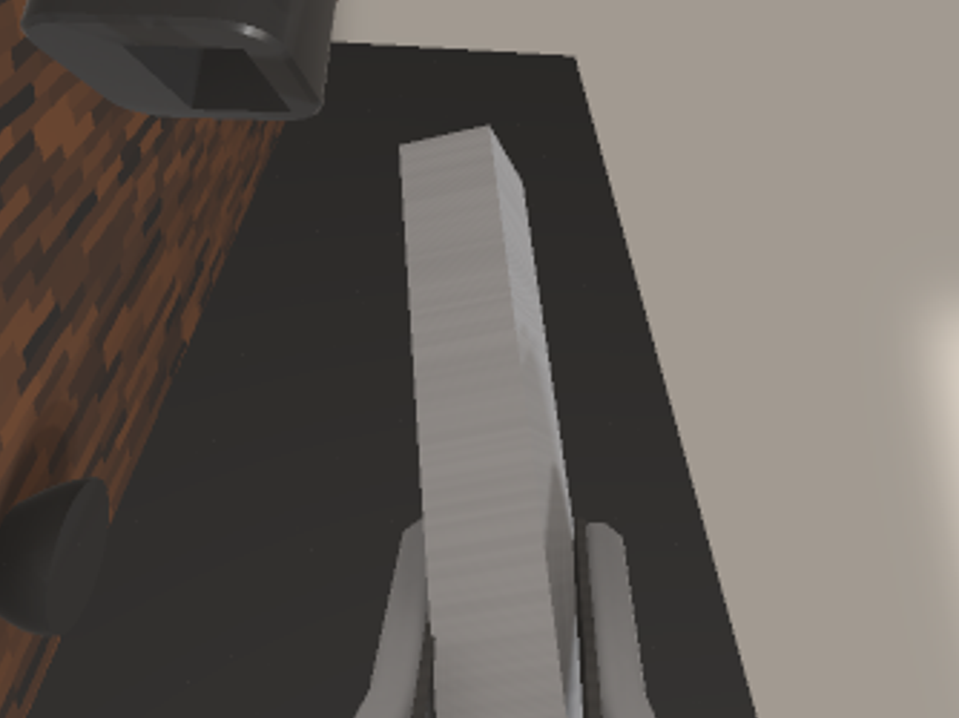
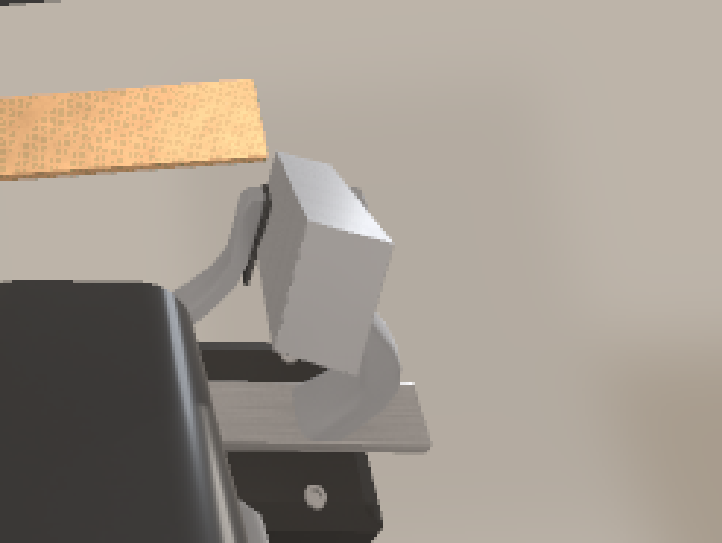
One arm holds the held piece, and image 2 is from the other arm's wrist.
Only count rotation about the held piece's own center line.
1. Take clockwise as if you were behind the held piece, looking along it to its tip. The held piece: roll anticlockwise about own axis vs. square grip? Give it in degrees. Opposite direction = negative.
13

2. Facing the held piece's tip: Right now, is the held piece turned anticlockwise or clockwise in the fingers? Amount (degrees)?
13° clockwise

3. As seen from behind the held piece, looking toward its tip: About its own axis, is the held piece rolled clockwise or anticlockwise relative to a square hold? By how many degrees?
13° anticlockwise

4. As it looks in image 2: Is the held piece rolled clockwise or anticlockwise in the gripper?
clockwise

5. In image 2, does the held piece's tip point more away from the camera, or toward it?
toward
